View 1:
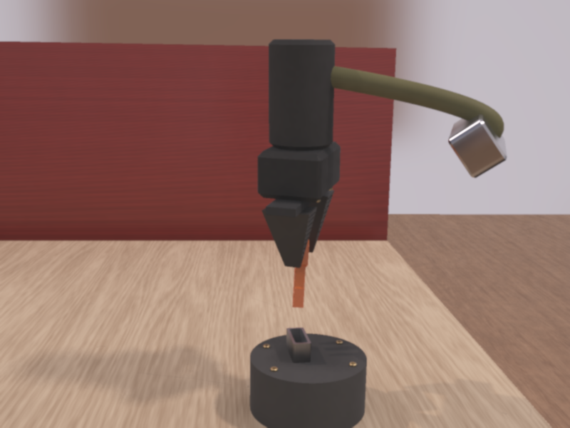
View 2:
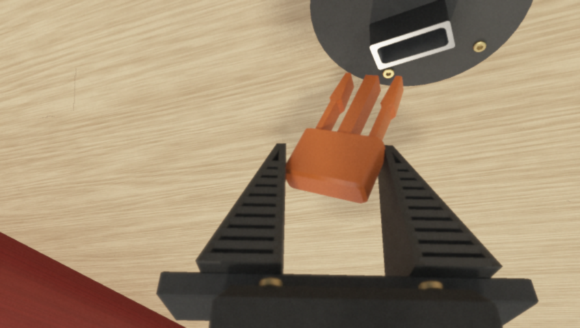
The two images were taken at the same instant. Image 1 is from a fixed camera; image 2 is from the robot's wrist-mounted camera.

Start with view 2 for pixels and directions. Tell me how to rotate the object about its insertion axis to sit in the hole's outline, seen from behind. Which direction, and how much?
Counterclockwise, 8.7 degrees

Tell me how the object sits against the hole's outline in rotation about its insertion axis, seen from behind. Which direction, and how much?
Clockwise, 8.7 degrees

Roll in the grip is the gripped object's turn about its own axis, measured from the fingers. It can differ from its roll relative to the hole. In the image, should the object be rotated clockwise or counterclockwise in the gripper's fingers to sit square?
clockwise

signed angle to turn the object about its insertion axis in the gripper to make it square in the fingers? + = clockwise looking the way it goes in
+19.4°

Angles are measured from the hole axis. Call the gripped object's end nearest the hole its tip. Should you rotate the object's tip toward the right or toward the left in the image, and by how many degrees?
Toward the left, 20.1°

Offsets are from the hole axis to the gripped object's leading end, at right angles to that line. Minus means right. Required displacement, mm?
-14 mm

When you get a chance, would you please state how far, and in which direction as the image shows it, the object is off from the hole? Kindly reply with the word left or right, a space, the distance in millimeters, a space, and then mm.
left 14 mm

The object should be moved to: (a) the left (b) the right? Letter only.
b

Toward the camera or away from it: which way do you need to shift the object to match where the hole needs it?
Toward

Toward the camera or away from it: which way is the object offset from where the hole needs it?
Away

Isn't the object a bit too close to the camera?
No
